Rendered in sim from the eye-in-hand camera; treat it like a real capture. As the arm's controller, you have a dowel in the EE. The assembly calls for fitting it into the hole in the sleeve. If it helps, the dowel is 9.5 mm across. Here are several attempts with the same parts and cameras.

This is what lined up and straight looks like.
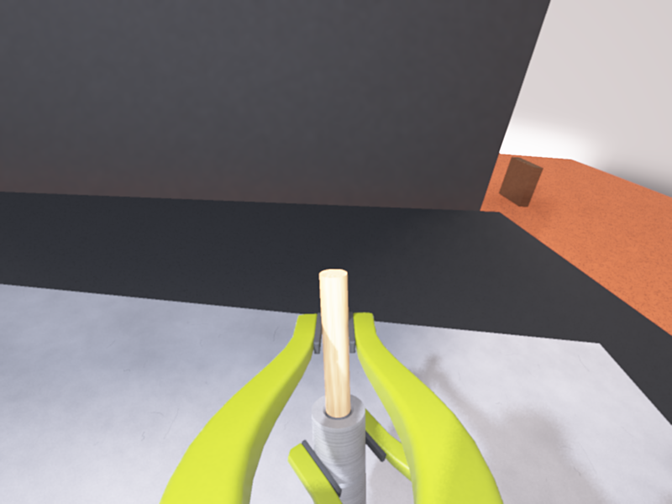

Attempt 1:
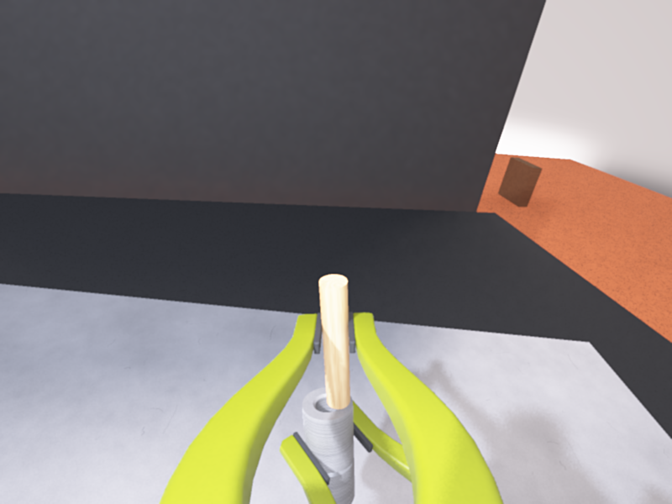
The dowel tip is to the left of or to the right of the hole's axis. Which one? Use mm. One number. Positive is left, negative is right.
-4.5

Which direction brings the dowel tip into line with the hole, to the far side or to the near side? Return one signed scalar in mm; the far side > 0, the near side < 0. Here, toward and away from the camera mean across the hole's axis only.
1.2
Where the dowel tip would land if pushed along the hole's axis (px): [338, 404]
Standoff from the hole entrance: 2.1 mm

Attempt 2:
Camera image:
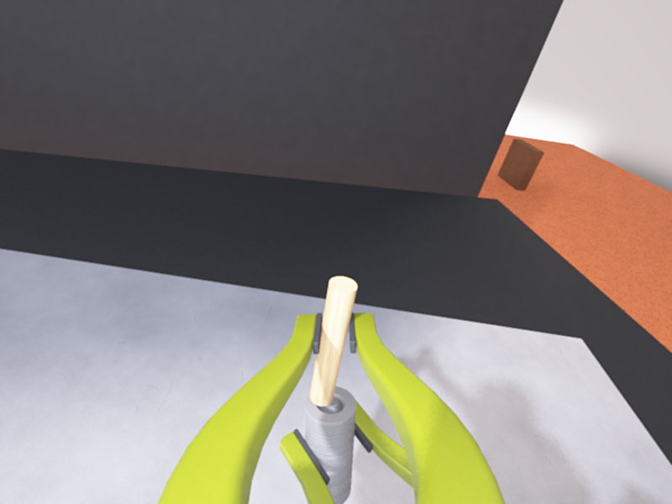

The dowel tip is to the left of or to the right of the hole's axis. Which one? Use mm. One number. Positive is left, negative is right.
3.7

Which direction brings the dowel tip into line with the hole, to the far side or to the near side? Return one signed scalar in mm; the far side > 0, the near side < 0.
-2.5
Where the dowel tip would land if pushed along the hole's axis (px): [321, 398]
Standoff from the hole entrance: 1.1 mm

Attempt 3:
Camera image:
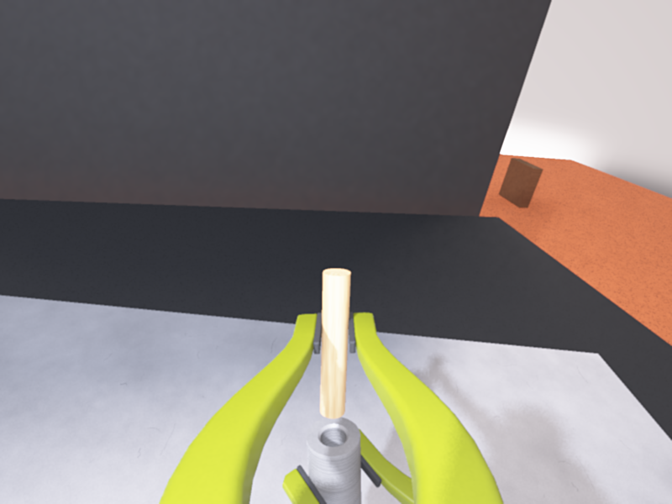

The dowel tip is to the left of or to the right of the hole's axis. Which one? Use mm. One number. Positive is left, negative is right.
-0.1

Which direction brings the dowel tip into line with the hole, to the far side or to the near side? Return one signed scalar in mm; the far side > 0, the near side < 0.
-1.9
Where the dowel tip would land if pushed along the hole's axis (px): [333, 431]
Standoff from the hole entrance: 9.4 mm

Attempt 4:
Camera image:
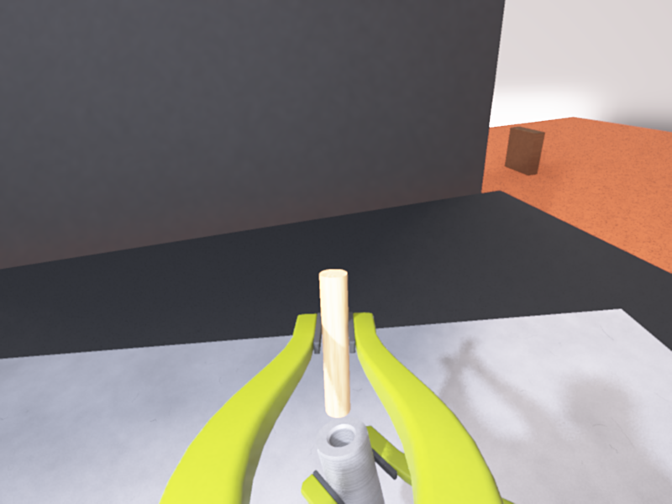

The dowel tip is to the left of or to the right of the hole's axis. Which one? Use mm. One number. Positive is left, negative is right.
-1.5

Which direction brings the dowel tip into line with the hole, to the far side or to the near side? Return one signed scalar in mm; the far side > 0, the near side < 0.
-0.5
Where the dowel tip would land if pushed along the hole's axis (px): [344, 433]
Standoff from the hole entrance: 11.3 mm
